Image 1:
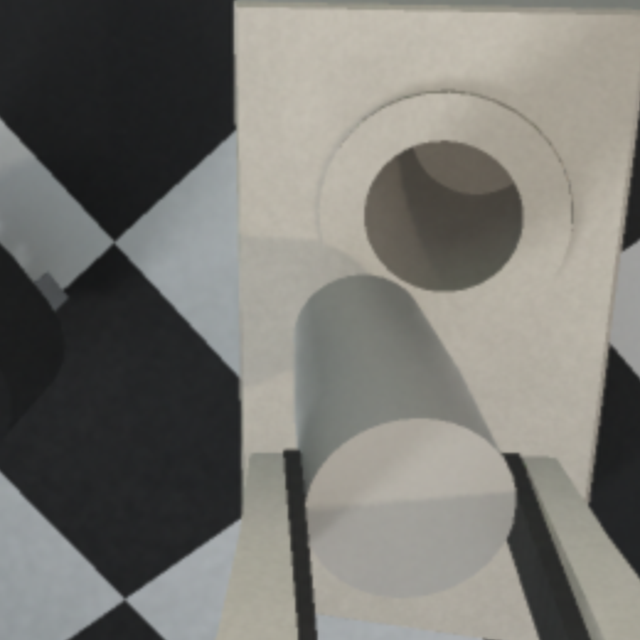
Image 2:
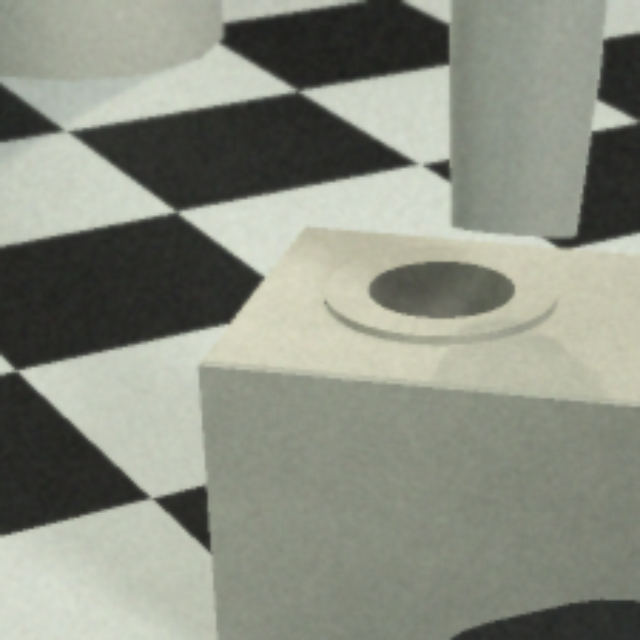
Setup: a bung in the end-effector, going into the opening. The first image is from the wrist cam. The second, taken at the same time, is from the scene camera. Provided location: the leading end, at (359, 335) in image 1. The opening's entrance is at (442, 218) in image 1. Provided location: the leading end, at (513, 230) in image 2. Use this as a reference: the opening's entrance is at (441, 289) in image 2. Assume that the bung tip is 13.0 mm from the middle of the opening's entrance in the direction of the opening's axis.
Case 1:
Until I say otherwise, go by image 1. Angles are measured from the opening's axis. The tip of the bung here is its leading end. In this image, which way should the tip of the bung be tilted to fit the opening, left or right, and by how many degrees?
Right, 16 degrees
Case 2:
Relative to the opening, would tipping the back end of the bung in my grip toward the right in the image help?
No
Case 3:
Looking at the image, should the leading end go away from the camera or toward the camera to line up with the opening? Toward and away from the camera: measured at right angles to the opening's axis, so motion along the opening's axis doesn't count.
Toward
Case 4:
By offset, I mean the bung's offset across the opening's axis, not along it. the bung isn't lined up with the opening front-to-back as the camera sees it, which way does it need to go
forward, toward the camera
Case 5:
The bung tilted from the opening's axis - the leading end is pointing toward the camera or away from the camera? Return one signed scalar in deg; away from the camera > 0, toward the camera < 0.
5
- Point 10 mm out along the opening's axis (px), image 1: (432, 244)
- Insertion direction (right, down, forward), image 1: [0.29, -0.46, 0.84]
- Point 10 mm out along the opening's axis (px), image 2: (440, 222)
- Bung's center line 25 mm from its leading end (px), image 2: (526, 41)
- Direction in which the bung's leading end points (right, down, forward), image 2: [-0.08, 0.96, 0.26]
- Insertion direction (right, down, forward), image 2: [-0.02, 0.85, 0.53]
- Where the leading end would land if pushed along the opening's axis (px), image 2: (513, 319)
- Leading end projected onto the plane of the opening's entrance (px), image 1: (375, 298)
